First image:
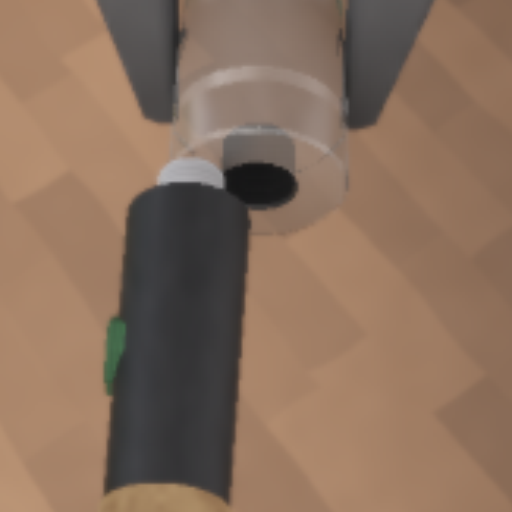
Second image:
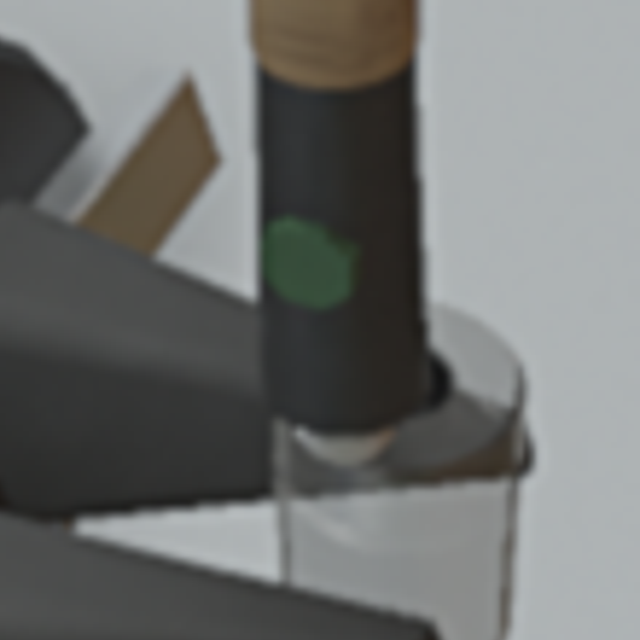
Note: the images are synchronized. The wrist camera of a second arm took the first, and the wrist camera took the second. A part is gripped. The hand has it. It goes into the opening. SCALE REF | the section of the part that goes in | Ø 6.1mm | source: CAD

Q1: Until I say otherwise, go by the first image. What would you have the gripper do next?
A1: Shift the part 6 mm right and 1 mm away from the camera. Then push it straight in.
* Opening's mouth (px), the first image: (257,186)
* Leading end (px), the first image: (192,177)
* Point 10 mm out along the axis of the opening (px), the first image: (255,278)
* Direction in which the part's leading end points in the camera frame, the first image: [0.04, -0.74, 0.67]
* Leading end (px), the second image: (346,430)
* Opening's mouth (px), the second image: (400,379)
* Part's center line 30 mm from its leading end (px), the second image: (335,64)
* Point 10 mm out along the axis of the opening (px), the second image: (403,267)
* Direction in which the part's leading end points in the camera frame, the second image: [0.03, 0.85, 0.53]
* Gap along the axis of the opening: 0 mm
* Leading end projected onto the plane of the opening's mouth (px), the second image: (346,433)
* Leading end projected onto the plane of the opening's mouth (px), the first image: (192,175)
